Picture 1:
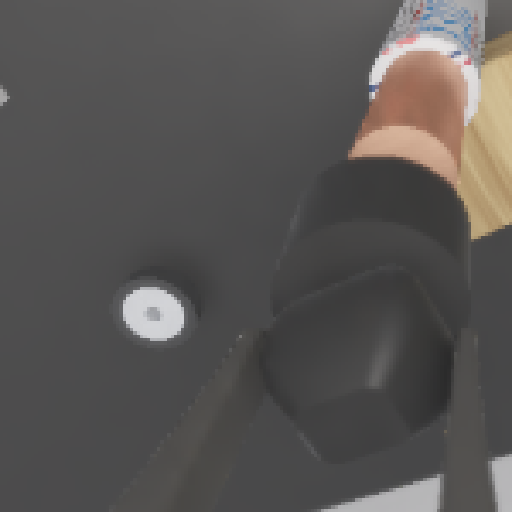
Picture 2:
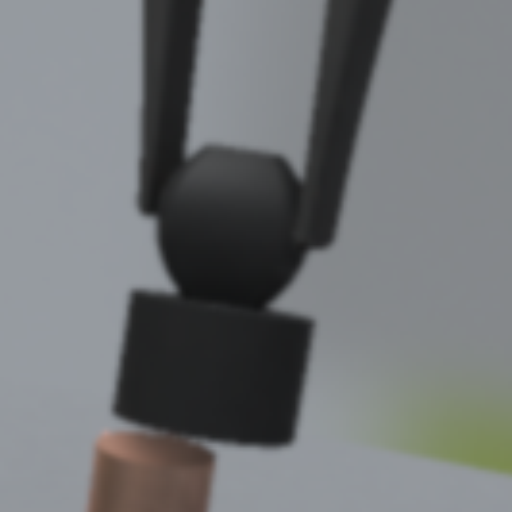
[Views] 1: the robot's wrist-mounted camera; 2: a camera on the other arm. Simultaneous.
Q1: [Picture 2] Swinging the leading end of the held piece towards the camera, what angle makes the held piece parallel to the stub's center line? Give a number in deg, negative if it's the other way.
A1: -6
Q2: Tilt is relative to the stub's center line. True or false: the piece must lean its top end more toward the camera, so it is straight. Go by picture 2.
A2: True
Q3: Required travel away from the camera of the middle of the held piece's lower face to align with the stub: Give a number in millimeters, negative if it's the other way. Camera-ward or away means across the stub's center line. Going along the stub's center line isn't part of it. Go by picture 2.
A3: -5.9
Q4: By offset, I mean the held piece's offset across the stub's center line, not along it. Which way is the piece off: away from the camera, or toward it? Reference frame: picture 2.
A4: away
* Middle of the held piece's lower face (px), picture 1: (383, 231)
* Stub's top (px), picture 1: (401, 179)
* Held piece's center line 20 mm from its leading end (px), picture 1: (372, 297)
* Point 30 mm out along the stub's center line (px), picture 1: (380, 259)
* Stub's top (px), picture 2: (156, 448)
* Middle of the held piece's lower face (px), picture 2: (203, 427)
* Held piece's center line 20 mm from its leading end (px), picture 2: (221, 313)
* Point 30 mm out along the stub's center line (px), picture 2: (179, 275)
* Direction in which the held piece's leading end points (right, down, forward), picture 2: [-0.14, 0.96, 0.23]
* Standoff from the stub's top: 3.4 mm
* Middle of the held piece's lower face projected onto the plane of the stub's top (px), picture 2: (200, 446)
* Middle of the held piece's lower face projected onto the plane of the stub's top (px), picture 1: (385, 223)
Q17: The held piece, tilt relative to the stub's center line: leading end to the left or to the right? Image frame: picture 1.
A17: Left
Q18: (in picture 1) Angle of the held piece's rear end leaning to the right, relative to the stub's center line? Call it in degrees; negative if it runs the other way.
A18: 4
